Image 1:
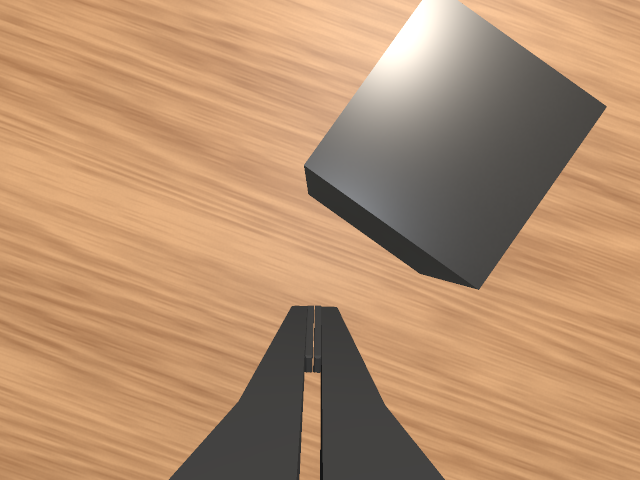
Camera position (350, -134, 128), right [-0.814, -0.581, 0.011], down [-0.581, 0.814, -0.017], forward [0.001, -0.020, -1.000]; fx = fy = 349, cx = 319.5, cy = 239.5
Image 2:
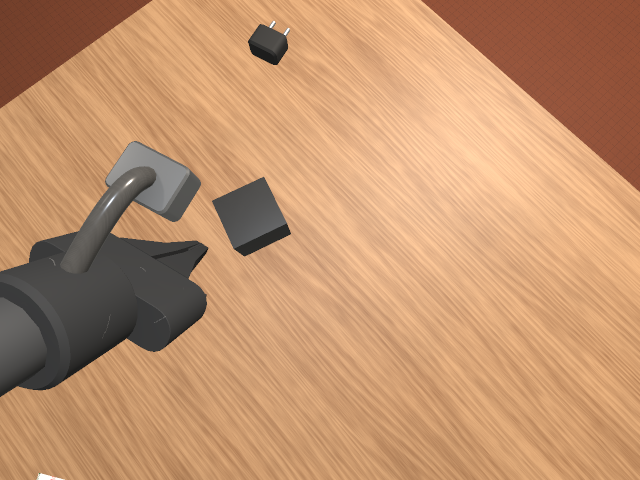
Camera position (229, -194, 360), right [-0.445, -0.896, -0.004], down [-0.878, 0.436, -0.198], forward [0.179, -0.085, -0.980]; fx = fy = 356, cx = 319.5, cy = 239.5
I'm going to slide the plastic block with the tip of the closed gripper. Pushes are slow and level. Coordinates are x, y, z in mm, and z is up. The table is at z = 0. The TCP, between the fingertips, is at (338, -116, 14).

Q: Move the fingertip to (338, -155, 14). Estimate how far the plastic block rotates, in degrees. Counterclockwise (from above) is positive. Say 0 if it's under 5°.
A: 0
